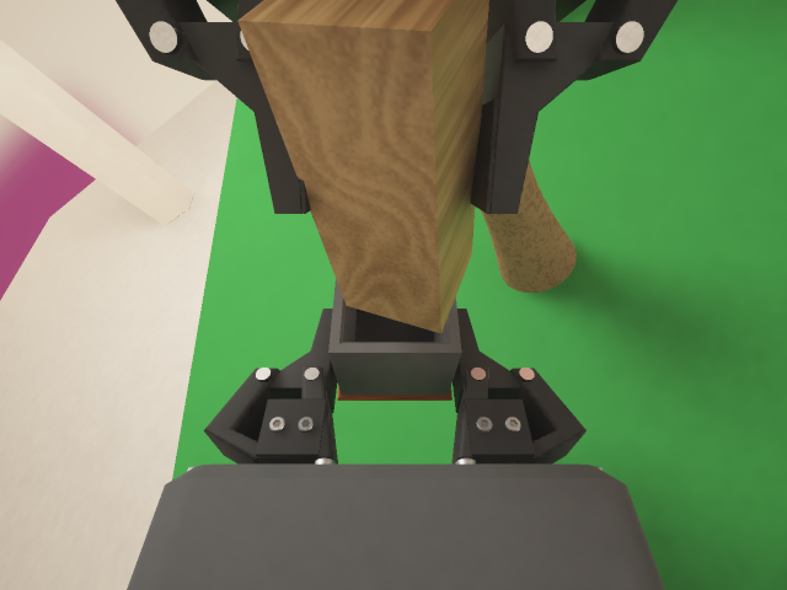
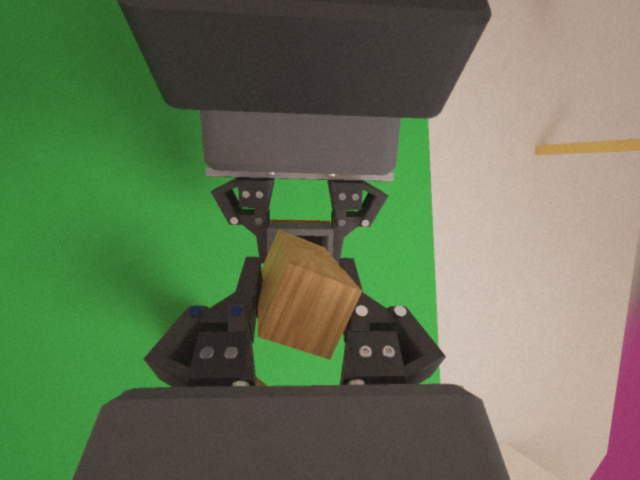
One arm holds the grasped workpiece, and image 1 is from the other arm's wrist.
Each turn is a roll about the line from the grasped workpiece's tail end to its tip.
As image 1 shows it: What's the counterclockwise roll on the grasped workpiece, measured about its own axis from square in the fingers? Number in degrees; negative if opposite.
-22.4
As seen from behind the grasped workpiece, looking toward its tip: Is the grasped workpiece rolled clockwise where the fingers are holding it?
yes
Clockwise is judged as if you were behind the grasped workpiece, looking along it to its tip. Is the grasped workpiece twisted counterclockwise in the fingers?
no
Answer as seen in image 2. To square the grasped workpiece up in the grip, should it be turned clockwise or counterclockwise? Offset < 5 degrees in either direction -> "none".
counterclockwise
